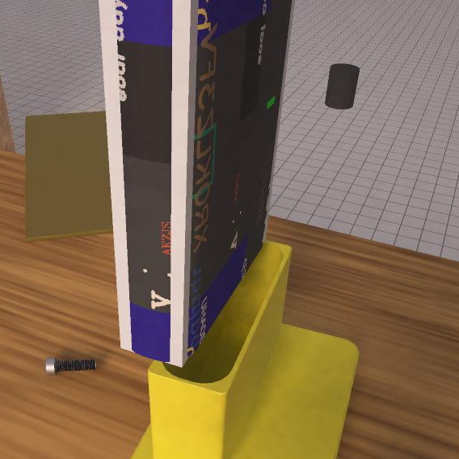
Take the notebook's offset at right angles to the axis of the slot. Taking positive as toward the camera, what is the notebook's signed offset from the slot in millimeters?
+2 mm
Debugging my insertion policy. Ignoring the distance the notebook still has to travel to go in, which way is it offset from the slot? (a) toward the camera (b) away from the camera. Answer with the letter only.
a
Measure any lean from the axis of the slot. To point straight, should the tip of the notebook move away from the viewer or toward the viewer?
away
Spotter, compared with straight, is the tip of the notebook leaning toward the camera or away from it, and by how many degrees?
Toward the camera, 2°
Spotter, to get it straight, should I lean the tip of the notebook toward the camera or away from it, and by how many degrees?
Away from the camera, 2°
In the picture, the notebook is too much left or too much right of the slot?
Too much left
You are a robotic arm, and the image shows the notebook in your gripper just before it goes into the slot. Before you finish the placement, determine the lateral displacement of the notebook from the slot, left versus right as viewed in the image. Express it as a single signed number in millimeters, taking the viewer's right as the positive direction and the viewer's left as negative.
-9 mm
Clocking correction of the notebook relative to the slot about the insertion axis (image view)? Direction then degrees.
CCW 2 deg
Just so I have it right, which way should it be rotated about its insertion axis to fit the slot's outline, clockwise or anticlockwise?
Anticlockwise
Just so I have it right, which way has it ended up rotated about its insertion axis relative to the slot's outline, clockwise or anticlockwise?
Clockwise
